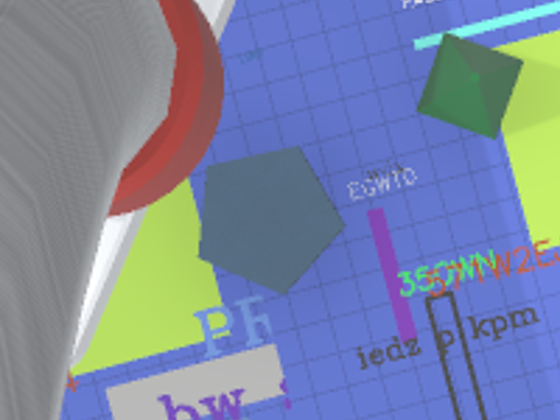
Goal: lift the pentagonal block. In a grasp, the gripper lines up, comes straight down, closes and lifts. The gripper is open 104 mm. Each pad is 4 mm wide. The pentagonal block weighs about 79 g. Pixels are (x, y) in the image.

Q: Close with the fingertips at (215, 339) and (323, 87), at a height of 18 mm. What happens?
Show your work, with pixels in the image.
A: Way in: clear.
The fingers overlap it by 26 mm from their tips.
Width at the pads: 51 mm
Once gripped, the pads press on it head-on.
Weight: about 79 g
Center of mass: (268, 218), 6 mm horizontally from the middle of where it's gripped
The pads can hold that.
Answer: It's held firmly, and lifts cleanly.
